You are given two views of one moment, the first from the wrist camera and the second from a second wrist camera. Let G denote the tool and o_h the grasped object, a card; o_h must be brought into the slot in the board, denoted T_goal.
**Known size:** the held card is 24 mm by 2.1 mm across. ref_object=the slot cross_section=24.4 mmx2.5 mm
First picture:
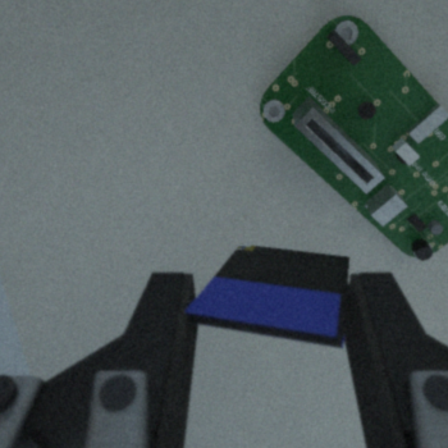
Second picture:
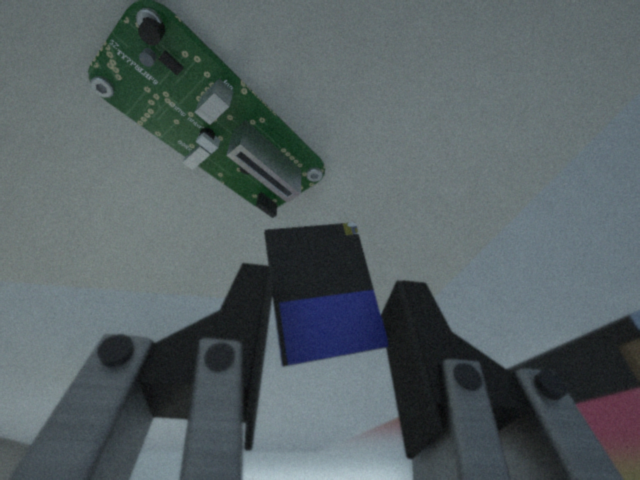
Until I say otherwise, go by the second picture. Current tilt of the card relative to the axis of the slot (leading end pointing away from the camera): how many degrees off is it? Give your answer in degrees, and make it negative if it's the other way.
-12
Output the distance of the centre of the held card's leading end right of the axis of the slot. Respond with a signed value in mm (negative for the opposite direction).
14.1
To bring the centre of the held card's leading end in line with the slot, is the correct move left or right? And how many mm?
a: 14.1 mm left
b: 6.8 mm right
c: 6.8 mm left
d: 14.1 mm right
a
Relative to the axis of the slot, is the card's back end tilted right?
yes
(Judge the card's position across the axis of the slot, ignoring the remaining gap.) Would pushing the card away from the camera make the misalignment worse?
No
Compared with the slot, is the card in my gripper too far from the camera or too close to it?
It's too close to the camera.
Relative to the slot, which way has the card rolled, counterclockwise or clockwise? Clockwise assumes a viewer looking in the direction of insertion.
counterclockwise
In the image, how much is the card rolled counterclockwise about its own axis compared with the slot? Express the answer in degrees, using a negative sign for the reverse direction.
42
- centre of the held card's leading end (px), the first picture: [293, 254]
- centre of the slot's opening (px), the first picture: [341, 152]
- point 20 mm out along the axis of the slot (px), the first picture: [353, 181]
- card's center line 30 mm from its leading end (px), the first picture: [264, 322]
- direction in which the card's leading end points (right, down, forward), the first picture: [0.24, -0.28, 0.93]
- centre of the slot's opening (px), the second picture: [266, 176]
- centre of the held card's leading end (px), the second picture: [310, 227]
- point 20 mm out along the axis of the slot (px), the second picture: [260, 220]
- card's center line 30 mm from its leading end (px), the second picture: [335, 347]
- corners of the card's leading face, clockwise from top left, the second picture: [264, 229], [355, 221], [353, 225], [264, 233]
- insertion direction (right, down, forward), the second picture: [-0.01, -0.78, 0.62]
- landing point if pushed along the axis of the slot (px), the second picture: [310, 150]
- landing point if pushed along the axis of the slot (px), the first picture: [288, 194]
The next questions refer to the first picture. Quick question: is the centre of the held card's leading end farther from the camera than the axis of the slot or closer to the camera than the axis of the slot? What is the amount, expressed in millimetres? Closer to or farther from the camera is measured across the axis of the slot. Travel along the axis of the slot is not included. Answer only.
farther, 8.2 mm
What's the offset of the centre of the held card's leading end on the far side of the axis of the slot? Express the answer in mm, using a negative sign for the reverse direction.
8.2
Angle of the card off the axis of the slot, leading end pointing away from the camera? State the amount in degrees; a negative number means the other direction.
14
